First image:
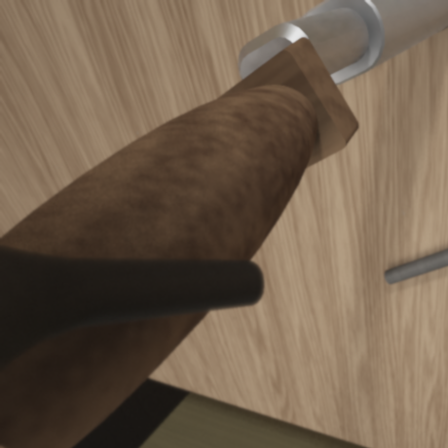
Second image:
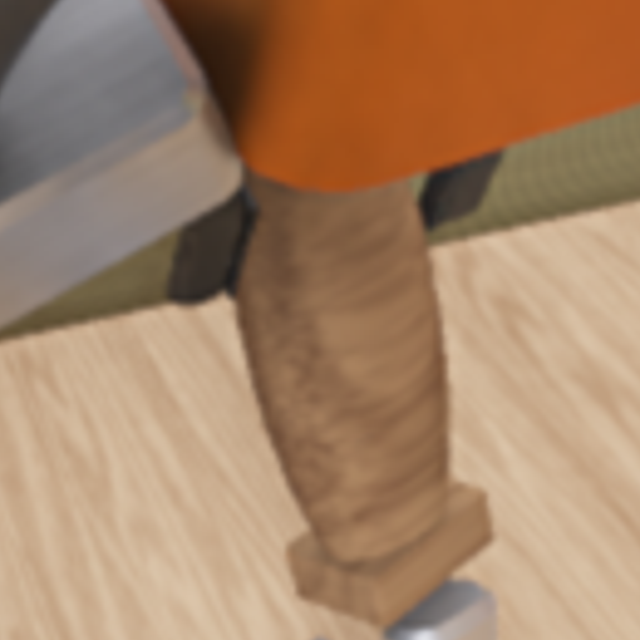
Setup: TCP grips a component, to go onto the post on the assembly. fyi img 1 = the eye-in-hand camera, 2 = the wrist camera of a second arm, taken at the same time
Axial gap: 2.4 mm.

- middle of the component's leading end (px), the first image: (286, 114)
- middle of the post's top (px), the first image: (270, 67)
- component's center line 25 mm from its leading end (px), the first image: (224, 173)
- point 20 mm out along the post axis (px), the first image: (203, 93)
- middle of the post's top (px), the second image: (439, 604)
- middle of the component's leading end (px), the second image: (396, 568)
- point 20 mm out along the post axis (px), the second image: (433, 490)
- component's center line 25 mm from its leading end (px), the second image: (364, 422)
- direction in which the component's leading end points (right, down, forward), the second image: [0.17, 0.84, 0.51]
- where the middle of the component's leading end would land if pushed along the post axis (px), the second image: (397, 581)
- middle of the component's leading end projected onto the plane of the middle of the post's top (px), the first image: (292, 110)
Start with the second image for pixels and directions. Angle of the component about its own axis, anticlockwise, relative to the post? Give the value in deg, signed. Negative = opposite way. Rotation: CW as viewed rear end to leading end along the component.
5
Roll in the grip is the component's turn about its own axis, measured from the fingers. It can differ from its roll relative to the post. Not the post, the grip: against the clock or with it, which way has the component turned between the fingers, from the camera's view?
against
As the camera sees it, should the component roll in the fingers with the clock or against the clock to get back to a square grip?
with the clock
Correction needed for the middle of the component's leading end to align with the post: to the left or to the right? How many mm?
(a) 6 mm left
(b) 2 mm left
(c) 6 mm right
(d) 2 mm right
c
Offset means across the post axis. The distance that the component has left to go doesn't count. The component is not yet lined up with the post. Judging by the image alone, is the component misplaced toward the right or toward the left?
Toward the left
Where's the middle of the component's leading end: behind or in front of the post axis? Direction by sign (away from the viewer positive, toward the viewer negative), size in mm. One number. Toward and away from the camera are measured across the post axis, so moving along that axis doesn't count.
6
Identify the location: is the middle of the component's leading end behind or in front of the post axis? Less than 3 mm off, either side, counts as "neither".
behind
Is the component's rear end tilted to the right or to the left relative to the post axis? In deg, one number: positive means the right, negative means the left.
-8
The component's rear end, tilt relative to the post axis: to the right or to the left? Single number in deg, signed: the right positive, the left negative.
-8
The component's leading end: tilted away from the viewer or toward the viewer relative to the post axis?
toward
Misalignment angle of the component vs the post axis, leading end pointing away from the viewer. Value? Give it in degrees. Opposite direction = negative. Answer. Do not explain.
-3
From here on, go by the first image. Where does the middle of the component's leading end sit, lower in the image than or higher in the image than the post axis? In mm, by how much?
9 mm lower
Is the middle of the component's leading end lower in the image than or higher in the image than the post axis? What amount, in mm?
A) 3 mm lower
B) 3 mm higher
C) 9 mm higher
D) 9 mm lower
D
